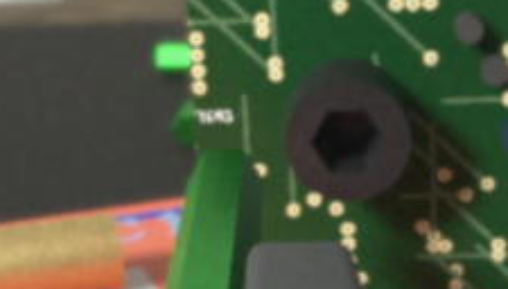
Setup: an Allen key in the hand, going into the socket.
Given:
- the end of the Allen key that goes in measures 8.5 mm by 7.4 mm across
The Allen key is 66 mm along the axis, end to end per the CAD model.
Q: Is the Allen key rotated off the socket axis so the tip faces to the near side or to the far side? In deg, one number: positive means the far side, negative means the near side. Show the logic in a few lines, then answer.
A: Tip at [226, 179]
30 mm back along its center line: [212, 275]
If it were straight, that would be at [200, 277]
The difference has a component of 3.4 px to the near side
At about 9.89 px/mm, that's 3.4 / 9.89 = 0.3 mm
Its back end leans asin(0.3 / 30) = 1° that way, so its tip points to the far side
Answer: 1
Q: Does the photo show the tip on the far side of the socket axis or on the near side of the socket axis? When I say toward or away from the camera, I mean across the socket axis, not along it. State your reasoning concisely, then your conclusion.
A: Tip at [226, 179], socket at [347, 141]
Gap along the axis ≈ 13.1 mm
Pushed straight in, it lands at [235, 146]
Its miss has a component of 22.0 px to the far side
Scale that way ≈ 8.1 px/mm
Offset = 22.0 / 8.1 = 2.7 mm
Answer: Far side
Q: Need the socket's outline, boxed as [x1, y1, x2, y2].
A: [312, 109, 382, 173]
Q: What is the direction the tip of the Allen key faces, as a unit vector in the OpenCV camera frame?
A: [0.01, -0.35, 0.94]
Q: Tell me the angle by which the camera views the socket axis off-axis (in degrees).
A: 16°
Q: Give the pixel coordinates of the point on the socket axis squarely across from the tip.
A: [345, 175]
